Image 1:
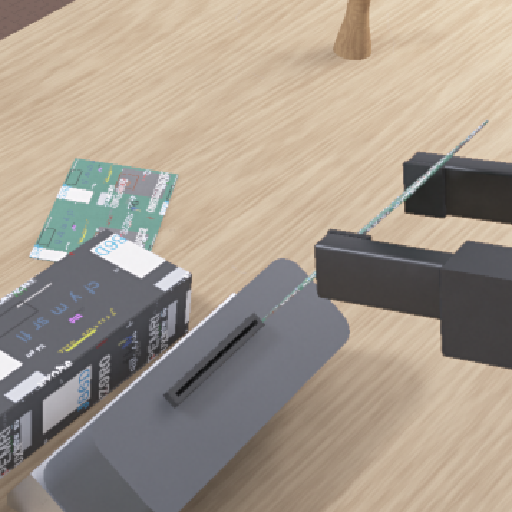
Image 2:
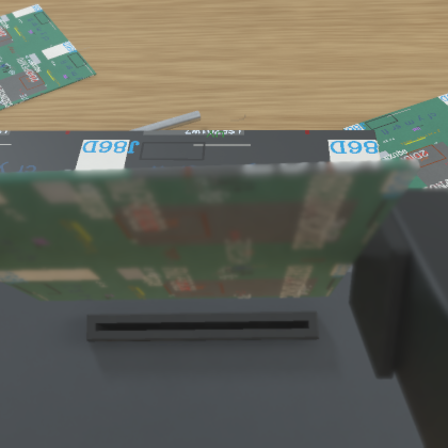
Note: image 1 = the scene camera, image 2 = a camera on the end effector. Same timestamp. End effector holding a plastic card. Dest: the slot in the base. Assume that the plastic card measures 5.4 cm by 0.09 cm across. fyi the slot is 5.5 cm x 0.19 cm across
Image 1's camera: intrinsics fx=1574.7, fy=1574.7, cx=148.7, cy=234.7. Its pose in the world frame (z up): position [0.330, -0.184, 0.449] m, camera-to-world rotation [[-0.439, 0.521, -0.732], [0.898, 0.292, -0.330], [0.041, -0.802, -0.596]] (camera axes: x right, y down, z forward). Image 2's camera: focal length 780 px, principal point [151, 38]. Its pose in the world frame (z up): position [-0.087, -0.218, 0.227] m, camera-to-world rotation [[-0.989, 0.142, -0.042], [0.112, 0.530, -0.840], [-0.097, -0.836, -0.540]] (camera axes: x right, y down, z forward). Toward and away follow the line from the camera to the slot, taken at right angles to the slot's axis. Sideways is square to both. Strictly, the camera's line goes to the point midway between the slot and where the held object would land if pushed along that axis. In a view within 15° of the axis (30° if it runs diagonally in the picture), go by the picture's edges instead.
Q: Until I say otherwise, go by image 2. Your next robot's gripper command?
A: It's lined up and straight, so slide it straight in.
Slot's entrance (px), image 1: [217, 356]
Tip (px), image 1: [303, 283]
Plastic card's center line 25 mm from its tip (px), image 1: [342, 249]
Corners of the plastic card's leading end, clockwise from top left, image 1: [263, 318], [339, 248], [340, 250], [265, 320]
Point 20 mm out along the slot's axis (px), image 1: [244, 334]
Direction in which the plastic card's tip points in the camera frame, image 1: [-0.46, 0.48, 0.74]
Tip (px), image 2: [182, 296]
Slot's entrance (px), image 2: [200, 325]
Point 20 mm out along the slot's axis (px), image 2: [195, 318]
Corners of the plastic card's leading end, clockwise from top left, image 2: [48, 296], [320, 291], [321, 296], [48, 301]
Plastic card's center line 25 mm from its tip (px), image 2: [169, 276]
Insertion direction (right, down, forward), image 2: [0.11, 0.42, 0.90]
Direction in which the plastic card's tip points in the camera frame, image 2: [0.12, 0.42, 0.90]
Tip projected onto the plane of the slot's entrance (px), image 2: [200, 324]
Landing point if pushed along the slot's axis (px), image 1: [217, 355]
